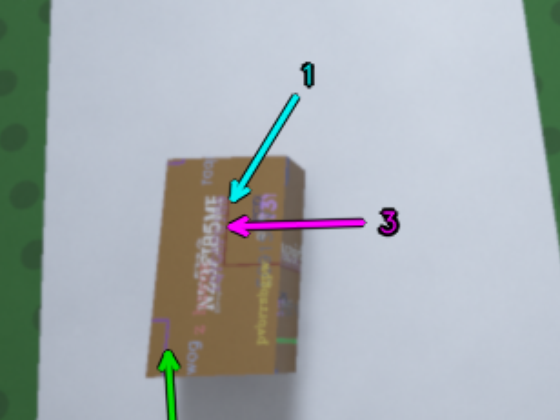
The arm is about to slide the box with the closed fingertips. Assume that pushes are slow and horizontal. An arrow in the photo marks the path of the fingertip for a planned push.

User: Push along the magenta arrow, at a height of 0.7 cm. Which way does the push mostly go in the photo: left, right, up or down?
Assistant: left

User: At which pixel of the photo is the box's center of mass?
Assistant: [231, 266]

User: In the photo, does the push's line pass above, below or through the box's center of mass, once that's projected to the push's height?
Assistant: Above it

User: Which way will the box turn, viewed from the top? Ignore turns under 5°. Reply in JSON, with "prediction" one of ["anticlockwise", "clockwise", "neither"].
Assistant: {"prediction": "anticlockwise"}
